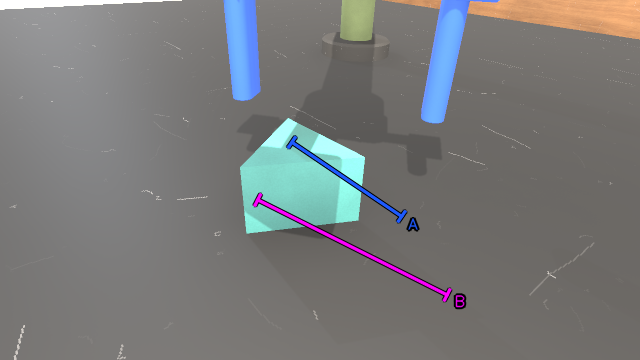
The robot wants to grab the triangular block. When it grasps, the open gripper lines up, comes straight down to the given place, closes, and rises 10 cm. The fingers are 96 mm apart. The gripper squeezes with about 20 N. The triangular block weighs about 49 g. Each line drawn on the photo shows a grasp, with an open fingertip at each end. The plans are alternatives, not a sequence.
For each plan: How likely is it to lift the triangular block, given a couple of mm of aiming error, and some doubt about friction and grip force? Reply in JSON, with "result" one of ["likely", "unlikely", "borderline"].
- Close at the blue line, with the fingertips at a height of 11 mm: {"result": "unlikely"}
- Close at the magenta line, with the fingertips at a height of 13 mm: {"result": "unlikely"}
